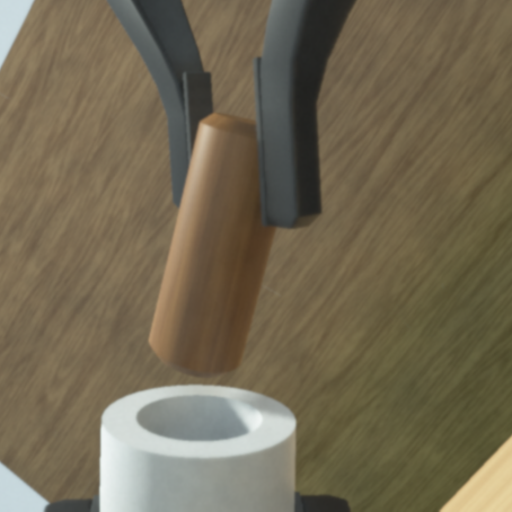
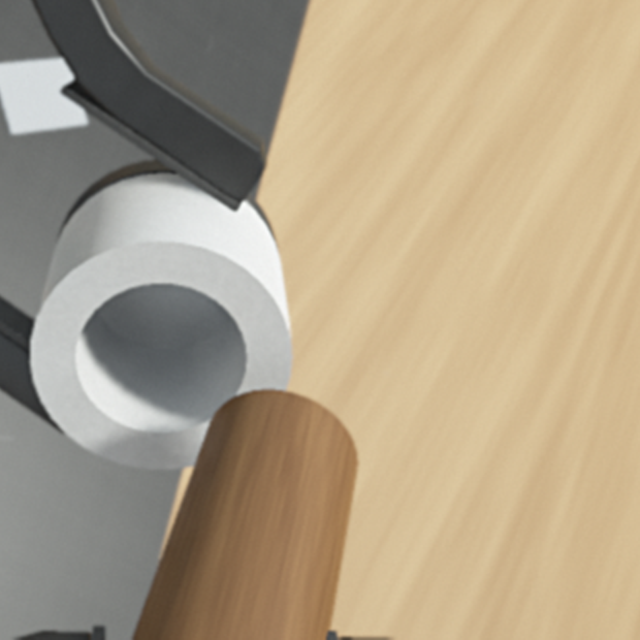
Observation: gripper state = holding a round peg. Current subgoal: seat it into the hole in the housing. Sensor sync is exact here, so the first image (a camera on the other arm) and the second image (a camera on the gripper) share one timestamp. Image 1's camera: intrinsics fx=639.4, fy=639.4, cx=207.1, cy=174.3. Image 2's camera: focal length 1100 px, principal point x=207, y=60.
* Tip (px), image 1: x=192, y=359
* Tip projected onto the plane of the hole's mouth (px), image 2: x=281, y=415
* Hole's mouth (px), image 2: x=161, y=359
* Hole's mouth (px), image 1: x=198, y=416

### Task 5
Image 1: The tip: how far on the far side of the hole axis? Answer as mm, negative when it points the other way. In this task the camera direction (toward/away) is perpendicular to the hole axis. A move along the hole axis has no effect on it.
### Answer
15.3
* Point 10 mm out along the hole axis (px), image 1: x=200, y=349
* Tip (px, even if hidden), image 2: x=284, y=439
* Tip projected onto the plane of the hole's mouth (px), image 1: x=192, y=383
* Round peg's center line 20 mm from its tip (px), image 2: x=245, y=586
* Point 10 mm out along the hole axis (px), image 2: x=158, y=414
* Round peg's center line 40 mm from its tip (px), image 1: x=247, y=138

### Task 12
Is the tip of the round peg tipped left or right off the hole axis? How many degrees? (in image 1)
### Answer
Left, 12°

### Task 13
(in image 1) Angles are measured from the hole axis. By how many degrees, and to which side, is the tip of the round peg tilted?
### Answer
12° to the left

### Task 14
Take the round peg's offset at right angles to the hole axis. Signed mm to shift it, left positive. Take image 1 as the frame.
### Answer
-1.1 mm

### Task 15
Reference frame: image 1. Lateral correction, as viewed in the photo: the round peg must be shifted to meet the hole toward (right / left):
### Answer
Right

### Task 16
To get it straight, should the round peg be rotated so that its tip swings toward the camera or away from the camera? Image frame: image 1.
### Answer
Toward the camera

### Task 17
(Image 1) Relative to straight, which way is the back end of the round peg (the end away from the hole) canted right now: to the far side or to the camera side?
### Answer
Camera side

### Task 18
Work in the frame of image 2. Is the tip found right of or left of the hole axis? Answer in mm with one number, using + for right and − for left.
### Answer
13.2

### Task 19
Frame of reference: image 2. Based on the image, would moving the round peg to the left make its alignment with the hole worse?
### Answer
No

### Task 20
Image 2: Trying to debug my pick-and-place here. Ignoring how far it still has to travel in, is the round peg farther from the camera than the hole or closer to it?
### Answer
Farther
